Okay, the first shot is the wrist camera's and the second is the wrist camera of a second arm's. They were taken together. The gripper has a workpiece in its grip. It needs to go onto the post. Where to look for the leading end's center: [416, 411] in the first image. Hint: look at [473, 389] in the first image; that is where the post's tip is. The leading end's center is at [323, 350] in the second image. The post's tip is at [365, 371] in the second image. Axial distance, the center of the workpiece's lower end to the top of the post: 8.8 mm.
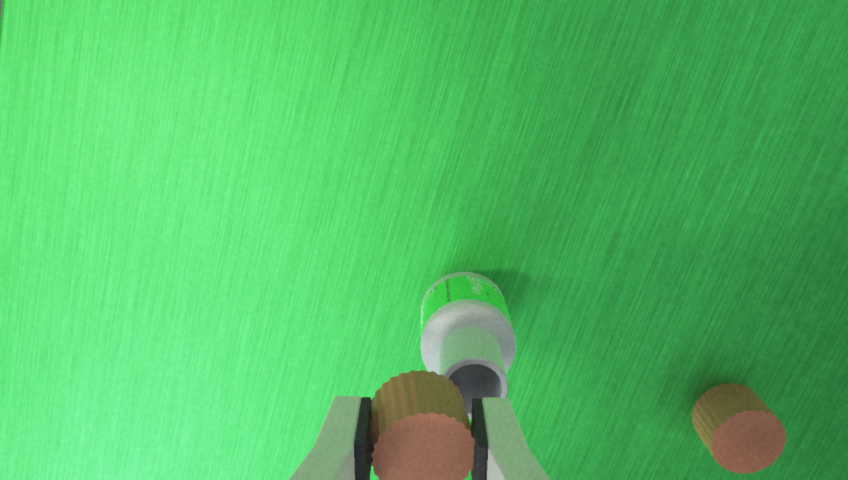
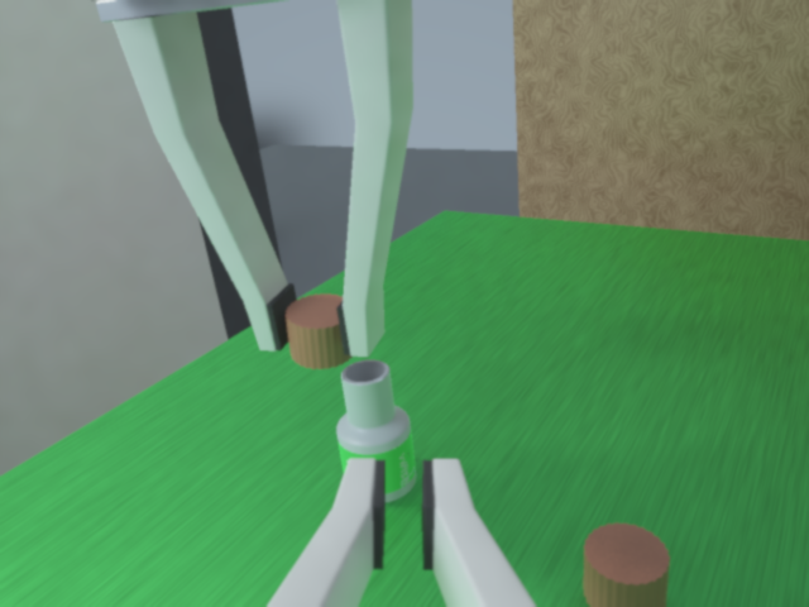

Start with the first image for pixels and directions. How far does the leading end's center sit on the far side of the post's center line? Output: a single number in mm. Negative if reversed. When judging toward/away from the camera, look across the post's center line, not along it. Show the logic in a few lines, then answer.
The first image: leading end at [416, 411], post at [473, 389]
The second image: leading end at [323, 350], post at [365, 371]
Let g be the gap along the axis, d the offset away from the first image's camera, and s the offset to the right in the first image
s ≈ -14.9 mm
In the first image it looks 3.6 mm out along the axis: 0.51 g + 0.86 d + 0.07 s = 3.6
In the second image it looks 10.1 mm out along the axis: 0.87 g - 0.46 d - 0.18 s = 10.1
Solving: g = 8.7 mm, d = 0.3 mm
Answer: 0.3
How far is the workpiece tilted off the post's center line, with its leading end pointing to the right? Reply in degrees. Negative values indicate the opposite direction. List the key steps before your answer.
Leading end at [416, 411]
10 mm back along its center line: [421, 436]
If it were straight, that would be at [416, 434]
The difference has a component of 4.7 px to the right
At about 4.23 px/mm, that's 4.7 / 4.23 = 1.1 mm
Its back end leans asin(1.1 / 10) = 6° that way, so its leading end points to the left
Answer: -6
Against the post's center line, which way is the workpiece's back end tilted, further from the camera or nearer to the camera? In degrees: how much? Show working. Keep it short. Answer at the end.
Leading end at [416, 411]
10 mm back along its center line: [421, 436]
If it were straight, that would be at [416, 434]
The difference has a component of 2.9 px further from the camera
At about 3.66 px/mm, that's 2.9 / 3.66 = 0.8 mm
Its back end leans asin(0.8 / 10) = 5° that way, so its leading end points nearer to the camera
Answer: further, 5 deg
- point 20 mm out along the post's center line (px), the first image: [479, 433]
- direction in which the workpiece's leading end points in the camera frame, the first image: [-0.11, -0.37, 0.92]
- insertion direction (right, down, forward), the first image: [0.01, -0.30, 0.95]
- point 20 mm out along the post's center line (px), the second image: [358, 323]
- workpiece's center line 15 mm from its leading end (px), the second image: [320, 315]
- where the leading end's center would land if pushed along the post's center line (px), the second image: [327, 370]
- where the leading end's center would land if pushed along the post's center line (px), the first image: [417, 392]
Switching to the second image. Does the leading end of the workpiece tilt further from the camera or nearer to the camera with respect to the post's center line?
further
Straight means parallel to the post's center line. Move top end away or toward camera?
away
